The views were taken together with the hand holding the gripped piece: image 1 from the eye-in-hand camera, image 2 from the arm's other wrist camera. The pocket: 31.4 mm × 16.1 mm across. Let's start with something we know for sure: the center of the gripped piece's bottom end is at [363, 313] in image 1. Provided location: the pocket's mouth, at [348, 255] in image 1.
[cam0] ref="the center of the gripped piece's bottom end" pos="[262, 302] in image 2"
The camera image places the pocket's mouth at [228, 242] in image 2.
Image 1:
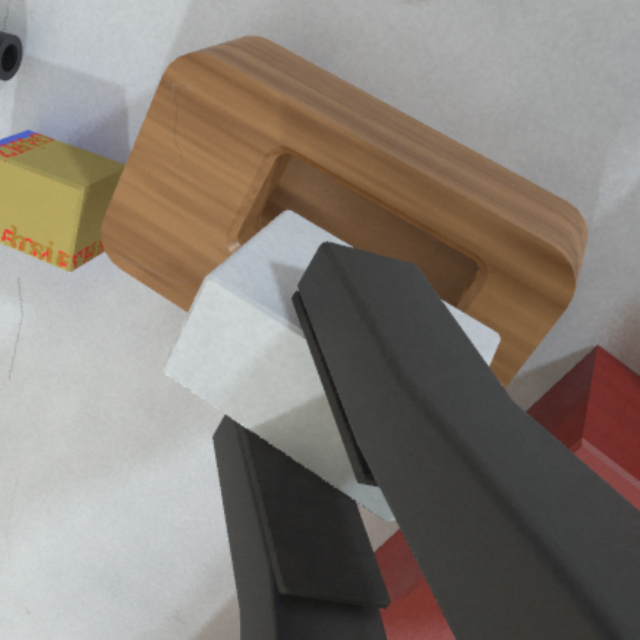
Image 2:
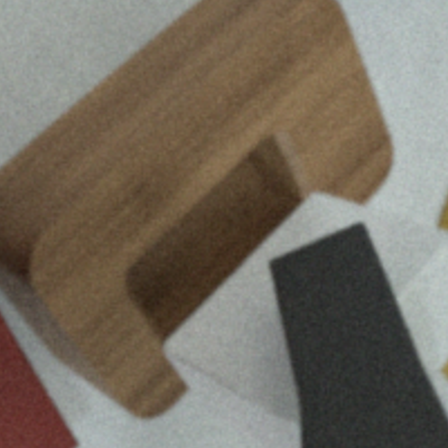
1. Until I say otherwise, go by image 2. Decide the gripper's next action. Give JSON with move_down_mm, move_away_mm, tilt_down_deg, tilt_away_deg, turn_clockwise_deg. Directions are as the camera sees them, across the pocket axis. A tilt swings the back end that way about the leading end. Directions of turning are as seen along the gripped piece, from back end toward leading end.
{"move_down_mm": -5.7, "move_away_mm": 2.9, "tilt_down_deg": 1, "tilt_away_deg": 2, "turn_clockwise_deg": 0}
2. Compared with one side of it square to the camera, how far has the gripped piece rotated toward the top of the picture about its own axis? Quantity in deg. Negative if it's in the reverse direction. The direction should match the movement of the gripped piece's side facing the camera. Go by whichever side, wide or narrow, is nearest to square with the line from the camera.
+27
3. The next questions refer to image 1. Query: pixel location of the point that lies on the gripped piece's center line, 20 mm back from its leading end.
[310, 383]
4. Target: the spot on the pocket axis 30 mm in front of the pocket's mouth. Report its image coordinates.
[274, 335]
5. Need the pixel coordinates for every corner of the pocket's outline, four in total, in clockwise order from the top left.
[277, 151], [482, 269], [419, 360], [230, 244]
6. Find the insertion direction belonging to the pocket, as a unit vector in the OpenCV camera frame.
[0.48, -0.33, 0.81]
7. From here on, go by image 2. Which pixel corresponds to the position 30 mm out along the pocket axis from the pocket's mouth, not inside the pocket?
[386, 309]
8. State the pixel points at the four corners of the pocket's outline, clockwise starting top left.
[127, 277], [278, 132], [314, 211], [177, 352]
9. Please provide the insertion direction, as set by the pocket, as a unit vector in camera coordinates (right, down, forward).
[-0.60, -0.29, 0.74]
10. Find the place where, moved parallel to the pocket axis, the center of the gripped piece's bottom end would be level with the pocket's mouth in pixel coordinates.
[199, 272]
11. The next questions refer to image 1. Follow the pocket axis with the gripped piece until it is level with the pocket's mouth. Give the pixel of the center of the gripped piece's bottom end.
[389, 279]
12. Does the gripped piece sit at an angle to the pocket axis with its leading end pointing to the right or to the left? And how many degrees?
right, 1°
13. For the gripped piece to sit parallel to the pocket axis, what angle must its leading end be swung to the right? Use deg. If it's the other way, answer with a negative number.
-1
